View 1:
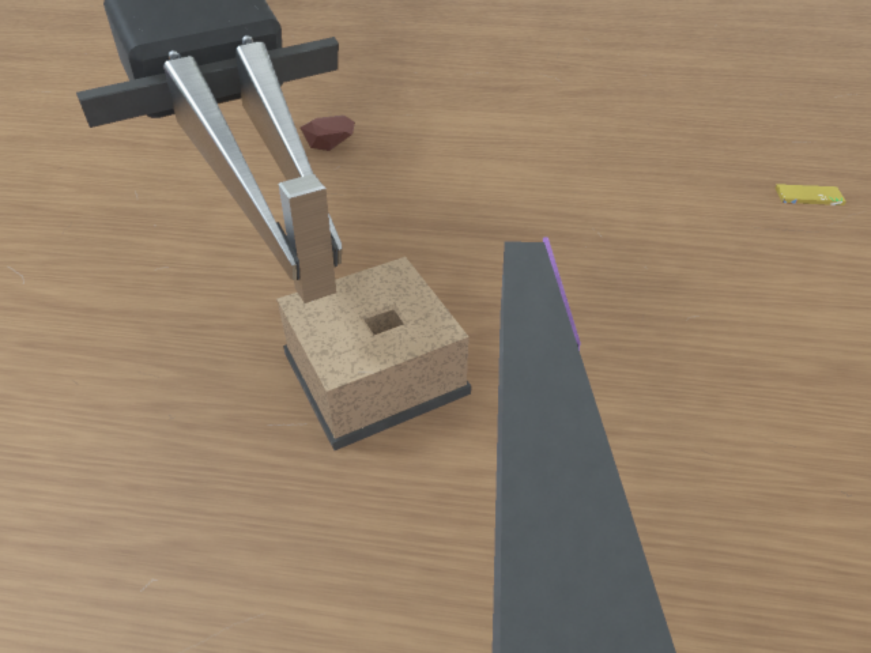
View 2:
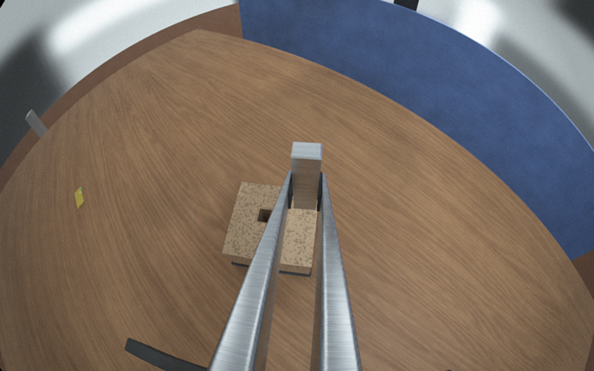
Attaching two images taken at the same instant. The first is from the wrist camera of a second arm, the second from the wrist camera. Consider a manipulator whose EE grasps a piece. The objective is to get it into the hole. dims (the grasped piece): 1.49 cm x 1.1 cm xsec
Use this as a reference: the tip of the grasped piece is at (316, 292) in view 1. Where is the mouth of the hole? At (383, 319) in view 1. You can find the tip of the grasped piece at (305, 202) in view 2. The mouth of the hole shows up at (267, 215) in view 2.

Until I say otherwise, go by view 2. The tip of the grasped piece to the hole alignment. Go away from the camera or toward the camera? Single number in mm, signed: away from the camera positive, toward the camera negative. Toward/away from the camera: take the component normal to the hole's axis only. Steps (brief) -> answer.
View 2: lower end at (305, 202), hole at (267, 215)
View 1: lower end at (316, 292), hole at (383, 319)
Let g be the gap along the axis, d the offset away from view 2's camera, and s the offset to the right in view 2
s ≈ 29.8 mm
In view 2 it looks 1.0 mm out along the axis: 0.43 g + 0.89 d - 0.17 s = 1.0
In view 1 it looks 14.2 mm out along the axis: 0.72 g - 0.56 d - 0.41 s = 14.2
Solving: g = 30.5 mm, d = -7.9 mm
Answer: 7.9
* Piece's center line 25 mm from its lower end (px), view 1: (310, 246)
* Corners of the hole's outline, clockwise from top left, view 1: (363, 317), (393, 306), (404, 321), (373, 332)
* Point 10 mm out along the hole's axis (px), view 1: (382, 304)
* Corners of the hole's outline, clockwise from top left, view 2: (259, 207), (278, 210), (275, 223), (256, 220)
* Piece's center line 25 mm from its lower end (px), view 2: (306, 183)
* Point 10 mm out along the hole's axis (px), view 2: (265, 210)
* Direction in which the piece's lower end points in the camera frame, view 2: [0.00, 0.53, 0.84]
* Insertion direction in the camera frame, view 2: [-0.02, 0.52, 0.85]
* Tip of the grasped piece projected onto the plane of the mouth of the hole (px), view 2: (304, 219)
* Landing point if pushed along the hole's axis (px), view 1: (324, 340)
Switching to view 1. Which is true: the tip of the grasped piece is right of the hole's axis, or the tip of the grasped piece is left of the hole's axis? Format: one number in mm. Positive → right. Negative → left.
-29.3
